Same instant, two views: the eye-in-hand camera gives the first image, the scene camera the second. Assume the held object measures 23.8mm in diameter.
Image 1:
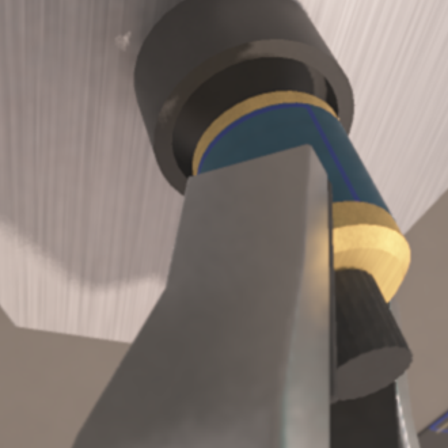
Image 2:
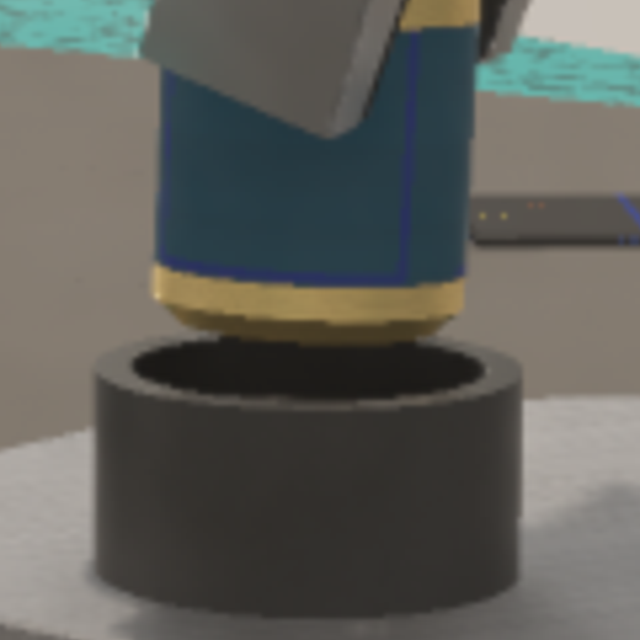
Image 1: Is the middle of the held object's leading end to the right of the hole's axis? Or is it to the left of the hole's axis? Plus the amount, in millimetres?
0 mm
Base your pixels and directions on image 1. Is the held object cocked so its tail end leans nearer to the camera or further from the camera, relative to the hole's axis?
Further
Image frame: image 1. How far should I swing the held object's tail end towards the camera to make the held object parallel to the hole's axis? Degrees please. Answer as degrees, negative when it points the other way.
3
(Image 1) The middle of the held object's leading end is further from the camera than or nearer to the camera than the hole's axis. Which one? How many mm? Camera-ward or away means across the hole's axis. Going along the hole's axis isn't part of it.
0 mm
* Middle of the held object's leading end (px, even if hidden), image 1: (264, 145)
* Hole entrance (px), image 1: (257, 132)
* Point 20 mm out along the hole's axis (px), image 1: (298, 219)
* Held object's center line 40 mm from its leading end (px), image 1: (362, 360)
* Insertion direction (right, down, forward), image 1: [-0.33, -0.72, 0.61]
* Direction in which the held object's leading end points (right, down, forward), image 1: [-0.34, -0.76, 0.56]
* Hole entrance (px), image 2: (307, 366)
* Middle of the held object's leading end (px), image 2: (306, 324)
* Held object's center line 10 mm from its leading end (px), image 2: (312, 196)
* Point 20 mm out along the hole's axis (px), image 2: (309, 110)
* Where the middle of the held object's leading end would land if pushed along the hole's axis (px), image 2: (305, 366)
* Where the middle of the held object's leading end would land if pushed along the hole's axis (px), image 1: (258, 132)
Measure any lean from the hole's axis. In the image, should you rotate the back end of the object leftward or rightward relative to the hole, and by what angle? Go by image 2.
Leftward, 2°
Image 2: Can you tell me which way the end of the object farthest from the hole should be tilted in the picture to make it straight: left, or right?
Left
